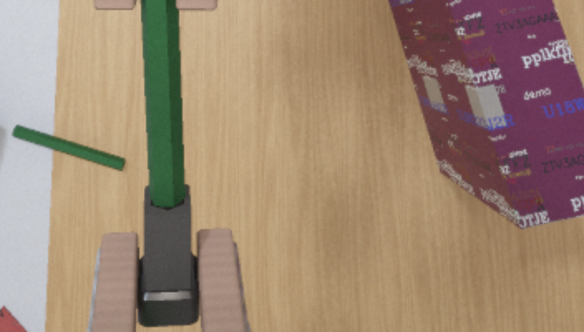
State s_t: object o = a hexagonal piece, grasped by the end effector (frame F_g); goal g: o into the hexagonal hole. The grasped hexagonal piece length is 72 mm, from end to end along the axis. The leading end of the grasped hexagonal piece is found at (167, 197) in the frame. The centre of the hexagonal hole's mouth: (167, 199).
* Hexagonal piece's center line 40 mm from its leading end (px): (160, 15)
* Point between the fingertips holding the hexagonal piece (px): (155, 6)
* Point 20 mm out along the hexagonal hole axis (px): (166, 108)
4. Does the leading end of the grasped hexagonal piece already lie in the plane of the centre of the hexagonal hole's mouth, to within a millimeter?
Yes
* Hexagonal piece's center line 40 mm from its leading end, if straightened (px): (165, 13)
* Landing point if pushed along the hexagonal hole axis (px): (167, 199)
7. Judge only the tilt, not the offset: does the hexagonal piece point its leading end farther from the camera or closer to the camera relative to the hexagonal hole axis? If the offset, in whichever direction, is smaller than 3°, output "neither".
neither
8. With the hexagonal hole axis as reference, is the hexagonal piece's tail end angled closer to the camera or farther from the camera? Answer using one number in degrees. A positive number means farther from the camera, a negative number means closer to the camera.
-2
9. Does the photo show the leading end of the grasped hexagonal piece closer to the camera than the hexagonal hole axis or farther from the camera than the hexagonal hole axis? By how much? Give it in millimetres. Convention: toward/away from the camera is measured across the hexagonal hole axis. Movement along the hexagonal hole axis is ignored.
Closer, 0.1 mm
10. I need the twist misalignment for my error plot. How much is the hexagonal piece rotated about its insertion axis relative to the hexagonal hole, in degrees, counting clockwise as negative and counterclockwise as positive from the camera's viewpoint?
19°
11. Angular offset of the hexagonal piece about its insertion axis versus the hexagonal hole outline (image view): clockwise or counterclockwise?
counterclockwise
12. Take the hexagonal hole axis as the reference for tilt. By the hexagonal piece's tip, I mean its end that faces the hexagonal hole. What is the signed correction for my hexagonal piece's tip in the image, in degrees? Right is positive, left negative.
-2°
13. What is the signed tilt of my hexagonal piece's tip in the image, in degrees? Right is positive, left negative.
2°
